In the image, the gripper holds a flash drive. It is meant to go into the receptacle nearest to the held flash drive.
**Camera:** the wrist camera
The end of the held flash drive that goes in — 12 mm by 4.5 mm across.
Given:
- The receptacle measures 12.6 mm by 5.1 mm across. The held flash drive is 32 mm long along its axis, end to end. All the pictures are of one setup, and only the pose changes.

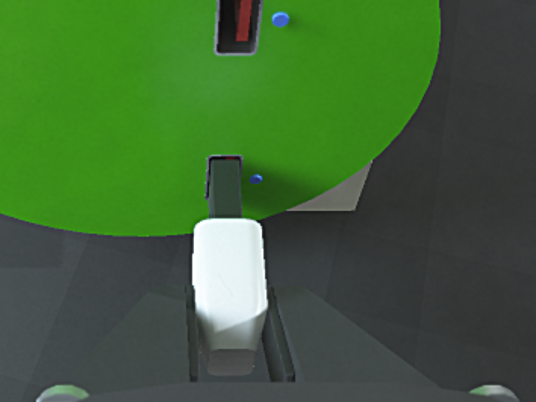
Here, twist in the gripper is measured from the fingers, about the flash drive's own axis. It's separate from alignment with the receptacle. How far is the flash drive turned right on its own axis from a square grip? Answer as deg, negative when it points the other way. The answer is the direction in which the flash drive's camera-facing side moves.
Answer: 0.0
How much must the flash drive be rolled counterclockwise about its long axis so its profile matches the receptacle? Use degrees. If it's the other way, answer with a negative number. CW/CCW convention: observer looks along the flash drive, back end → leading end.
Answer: 0.0
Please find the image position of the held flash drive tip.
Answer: (223, 180)

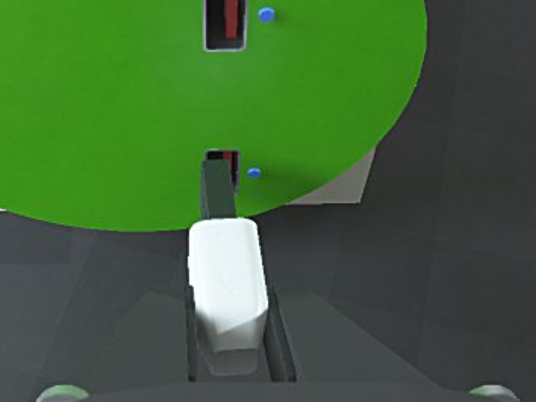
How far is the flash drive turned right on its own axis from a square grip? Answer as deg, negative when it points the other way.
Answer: 0.0
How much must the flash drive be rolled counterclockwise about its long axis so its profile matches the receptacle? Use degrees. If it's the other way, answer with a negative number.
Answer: +2.4
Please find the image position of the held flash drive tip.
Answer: (213, 180)

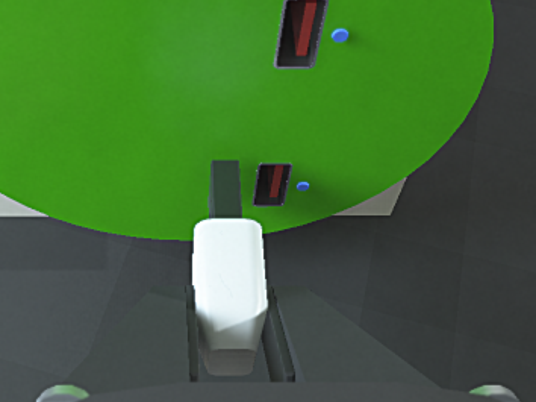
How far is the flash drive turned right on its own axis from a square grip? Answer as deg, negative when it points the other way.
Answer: 0.0
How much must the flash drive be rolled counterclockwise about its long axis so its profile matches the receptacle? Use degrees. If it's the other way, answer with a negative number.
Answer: 0.0
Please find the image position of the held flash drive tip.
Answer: (223, 180)

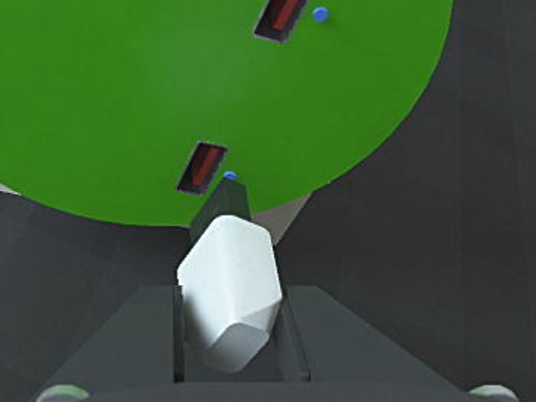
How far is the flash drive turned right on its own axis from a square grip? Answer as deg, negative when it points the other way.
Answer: +28.3
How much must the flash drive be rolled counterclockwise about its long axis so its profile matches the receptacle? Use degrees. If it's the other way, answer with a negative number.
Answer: +10.3
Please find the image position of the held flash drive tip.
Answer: (216, 204)

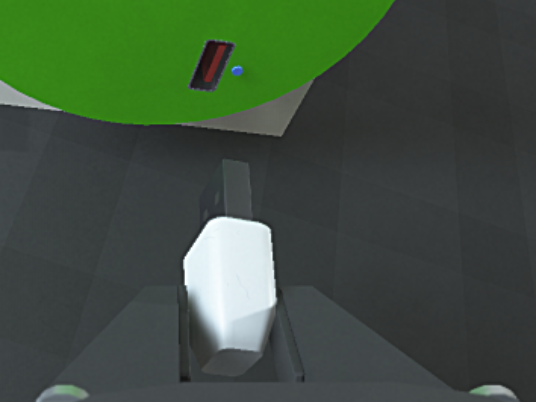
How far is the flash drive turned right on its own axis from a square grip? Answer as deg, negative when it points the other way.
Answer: +17.3
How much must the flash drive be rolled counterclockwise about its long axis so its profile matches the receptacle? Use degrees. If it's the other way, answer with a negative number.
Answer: +1.7
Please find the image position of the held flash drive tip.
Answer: (223, 180)

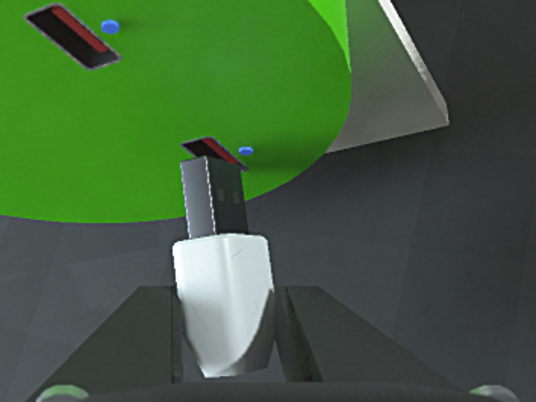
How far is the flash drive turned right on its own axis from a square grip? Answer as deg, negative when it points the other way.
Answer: -30.4
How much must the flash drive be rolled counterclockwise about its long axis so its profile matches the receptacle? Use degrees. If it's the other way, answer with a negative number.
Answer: +0.4
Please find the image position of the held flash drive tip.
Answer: (210, 162)

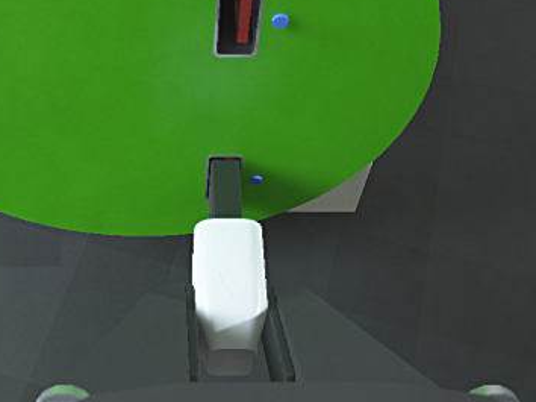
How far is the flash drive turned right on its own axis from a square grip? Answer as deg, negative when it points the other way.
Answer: 0.0
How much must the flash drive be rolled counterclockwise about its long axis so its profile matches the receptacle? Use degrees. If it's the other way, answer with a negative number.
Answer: 0.0
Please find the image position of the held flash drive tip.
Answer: (223, 180)

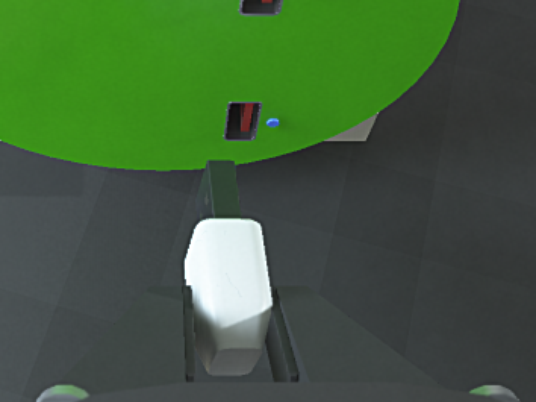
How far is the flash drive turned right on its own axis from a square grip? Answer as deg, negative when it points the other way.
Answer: +7.9
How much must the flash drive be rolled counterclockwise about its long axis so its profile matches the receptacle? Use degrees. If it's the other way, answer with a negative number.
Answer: +8.2
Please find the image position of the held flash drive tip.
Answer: (214, 180)
